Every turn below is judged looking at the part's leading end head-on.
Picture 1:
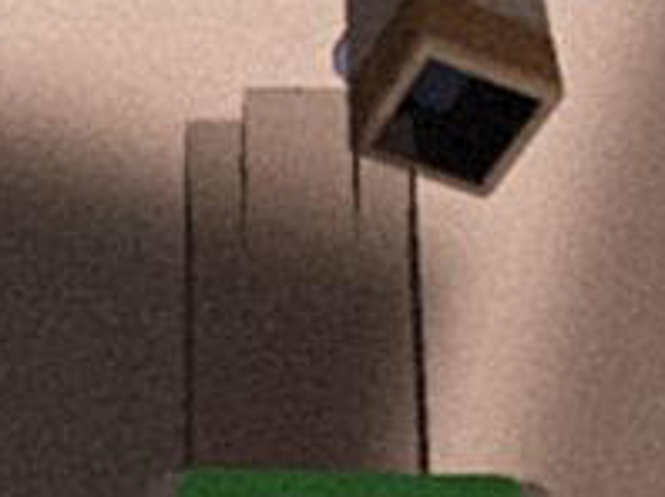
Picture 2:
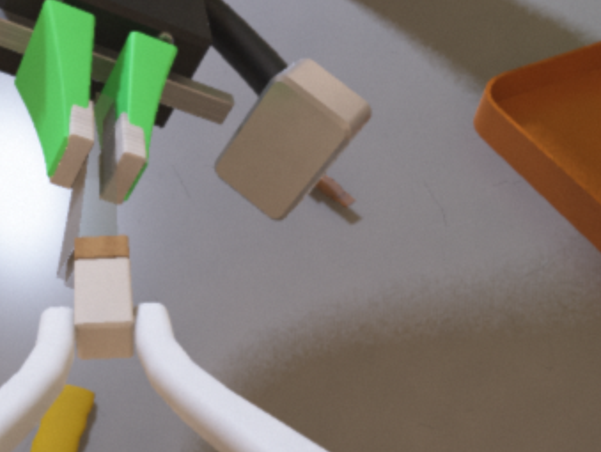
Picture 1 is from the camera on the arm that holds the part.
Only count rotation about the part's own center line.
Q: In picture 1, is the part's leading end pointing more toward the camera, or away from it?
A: Away
